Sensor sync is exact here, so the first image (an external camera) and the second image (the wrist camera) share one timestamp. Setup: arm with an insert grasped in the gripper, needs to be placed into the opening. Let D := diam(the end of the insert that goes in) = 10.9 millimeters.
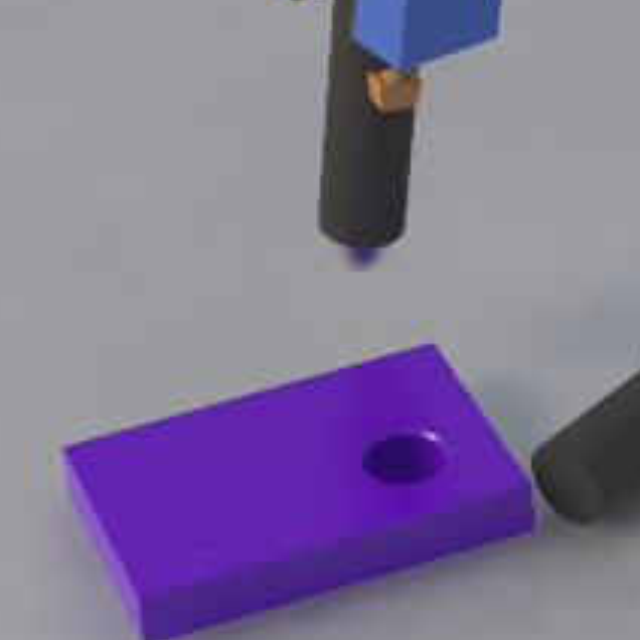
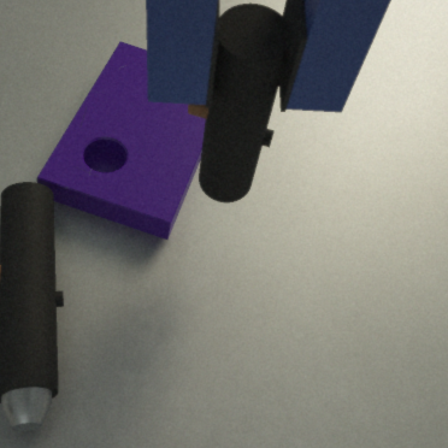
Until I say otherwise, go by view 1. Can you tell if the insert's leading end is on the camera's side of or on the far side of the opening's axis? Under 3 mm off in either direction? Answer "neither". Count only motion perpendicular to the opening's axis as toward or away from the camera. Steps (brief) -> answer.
View 1: bottom at (358, 260), opening at (404, 456)
View 2: bottom at (222, 191), opening at (105, 154)
Let g be the gap along the axis, d the offset away from view 1's camera, and s the offset to the right in view 1
s ≈ -4.4 mm
In view 1 it looks 31.5 mm out along the axis: 0.79 g + 0.62 d = 31.5
In view 2 it looks -8.9 mm out along the axis: 0.62 g - 0.5 d - 0.61 s = -8.9
Solving: g = 11.0 mm, d = 36.8 mm
So: far side
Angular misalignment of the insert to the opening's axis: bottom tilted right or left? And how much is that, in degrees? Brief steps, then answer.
Bottom at (358, 260)
30 mm back along its center line: (371, 101)
If it were straight, that would be at (344, 102)
The difference has a component of 26.8 px right
At about 6.43 px/mm, that's 26.8 / 6.43 = 4.2 mm
Its top leans asin(4.2 / 30) = 8° that way, so its bottom points left
So: left, 8°
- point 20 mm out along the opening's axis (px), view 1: (395, 350)
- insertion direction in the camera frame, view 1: [0.09, 0.86, 0.50]
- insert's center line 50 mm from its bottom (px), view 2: (246, 73)
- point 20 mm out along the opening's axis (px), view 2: (106, 108)
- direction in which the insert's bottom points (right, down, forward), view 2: [-0.10, 0.48, 0.87]
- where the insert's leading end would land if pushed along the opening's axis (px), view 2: (216, 213)
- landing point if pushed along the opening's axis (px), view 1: (363, 316)
